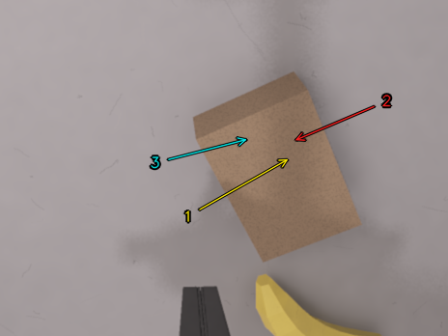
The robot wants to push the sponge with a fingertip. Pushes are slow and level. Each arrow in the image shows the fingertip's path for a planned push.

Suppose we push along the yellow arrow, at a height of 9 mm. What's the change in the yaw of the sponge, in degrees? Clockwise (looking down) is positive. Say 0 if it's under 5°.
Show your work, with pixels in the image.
The push goes from (199, 209) to (287, 159).
In the image, it goes mostly right.
The center of mass is at (277, 171). Projected to the push's height, it's at (275, 166).
The push's line passes through the center of mass.
Pushing right, through the center of mass, slides it with almost no turn.
Answer: 0
